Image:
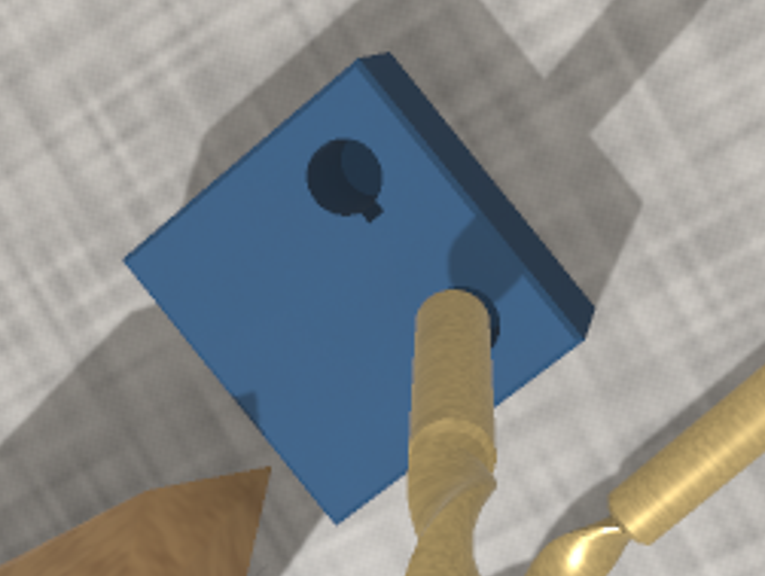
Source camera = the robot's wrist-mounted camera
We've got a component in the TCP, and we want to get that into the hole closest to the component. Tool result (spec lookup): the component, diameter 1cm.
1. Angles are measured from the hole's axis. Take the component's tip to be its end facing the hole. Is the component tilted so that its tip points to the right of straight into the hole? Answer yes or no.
no
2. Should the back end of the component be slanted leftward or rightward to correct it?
It should be slanted leftward.
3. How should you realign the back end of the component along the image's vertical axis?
Tilt it up
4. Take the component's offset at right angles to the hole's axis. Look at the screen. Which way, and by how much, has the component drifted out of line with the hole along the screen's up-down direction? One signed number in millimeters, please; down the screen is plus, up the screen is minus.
-2 mm
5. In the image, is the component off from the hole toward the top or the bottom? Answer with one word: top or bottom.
top
